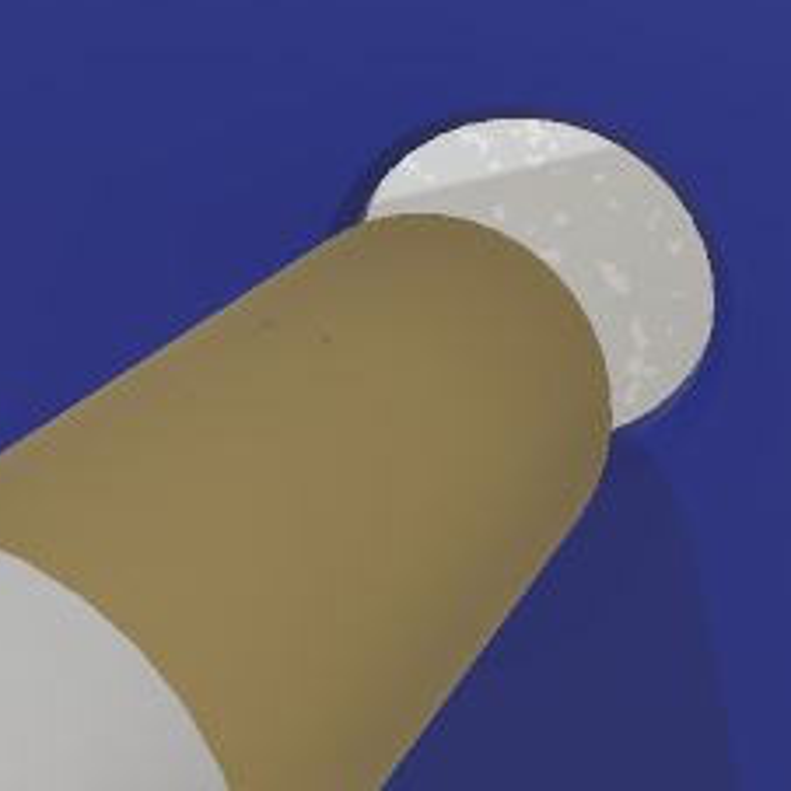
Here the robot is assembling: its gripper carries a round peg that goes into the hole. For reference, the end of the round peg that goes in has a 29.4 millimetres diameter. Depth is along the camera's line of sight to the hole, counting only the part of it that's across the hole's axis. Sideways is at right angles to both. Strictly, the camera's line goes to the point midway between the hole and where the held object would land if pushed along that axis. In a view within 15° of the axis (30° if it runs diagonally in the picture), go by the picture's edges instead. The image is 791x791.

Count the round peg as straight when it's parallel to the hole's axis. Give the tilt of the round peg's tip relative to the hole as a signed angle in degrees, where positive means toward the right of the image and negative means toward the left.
+9°

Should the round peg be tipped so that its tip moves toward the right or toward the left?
Its tip should move toward the left.

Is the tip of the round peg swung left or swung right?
It's swung right.

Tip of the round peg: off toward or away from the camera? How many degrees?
Away, 8°

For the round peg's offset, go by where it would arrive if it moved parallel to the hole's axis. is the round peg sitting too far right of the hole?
no

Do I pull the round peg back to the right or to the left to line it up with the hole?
right

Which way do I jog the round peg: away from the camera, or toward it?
toward

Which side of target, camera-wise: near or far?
Far.
